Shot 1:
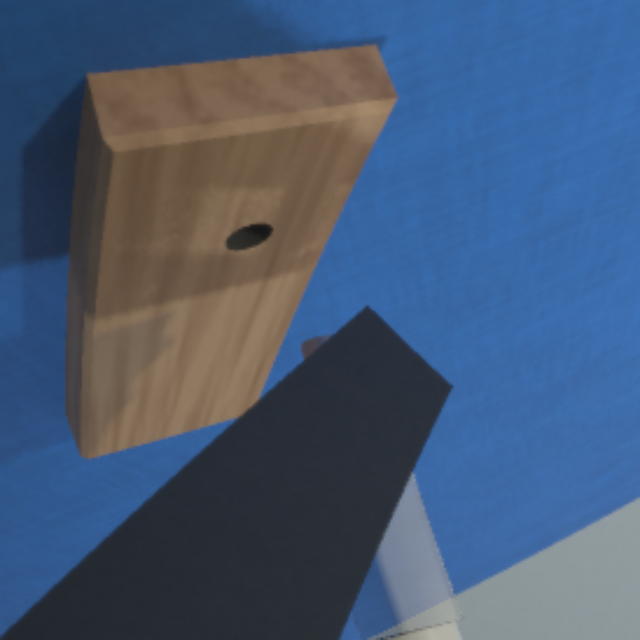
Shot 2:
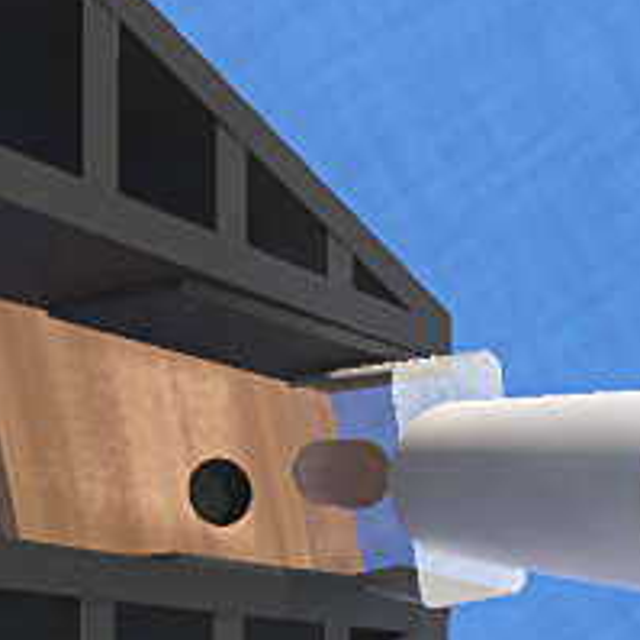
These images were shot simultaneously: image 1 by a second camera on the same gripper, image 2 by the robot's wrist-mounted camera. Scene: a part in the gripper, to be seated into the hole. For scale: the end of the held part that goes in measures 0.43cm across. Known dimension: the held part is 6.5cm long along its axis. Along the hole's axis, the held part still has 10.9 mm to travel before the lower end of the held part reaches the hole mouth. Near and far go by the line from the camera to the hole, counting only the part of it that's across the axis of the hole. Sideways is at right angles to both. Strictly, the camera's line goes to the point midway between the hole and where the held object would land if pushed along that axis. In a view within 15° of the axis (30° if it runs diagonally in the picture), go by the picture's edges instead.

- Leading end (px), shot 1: [322, 341]
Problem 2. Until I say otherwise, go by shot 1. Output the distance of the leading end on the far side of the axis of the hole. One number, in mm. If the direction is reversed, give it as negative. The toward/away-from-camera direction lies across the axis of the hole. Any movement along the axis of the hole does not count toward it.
1.6
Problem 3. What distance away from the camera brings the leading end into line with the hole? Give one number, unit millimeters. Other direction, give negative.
-1.6
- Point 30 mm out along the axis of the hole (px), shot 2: [409, 422]
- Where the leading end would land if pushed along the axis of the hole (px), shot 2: [261, 493]
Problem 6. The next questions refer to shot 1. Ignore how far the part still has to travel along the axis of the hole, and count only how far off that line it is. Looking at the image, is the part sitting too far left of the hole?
No
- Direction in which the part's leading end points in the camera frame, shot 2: [-0.31, -0.17, 0.94]
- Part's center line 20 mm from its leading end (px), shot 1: [387, 565]
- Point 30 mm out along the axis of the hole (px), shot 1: [393, 551]
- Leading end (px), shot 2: [322, 472]
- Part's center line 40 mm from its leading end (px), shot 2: [571, 486]
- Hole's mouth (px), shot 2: [220, 492]
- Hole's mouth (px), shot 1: [249, 237]
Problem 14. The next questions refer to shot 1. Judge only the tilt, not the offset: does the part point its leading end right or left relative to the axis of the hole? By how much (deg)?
Right, 11.2°
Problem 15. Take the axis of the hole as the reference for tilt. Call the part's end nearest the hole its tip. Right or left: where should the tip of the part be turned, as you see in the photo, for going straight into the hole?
left
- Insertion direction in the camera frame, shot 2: [-0.43, -0.01, 0.90]
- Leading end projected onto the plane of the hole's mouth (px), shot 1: [277, 233]
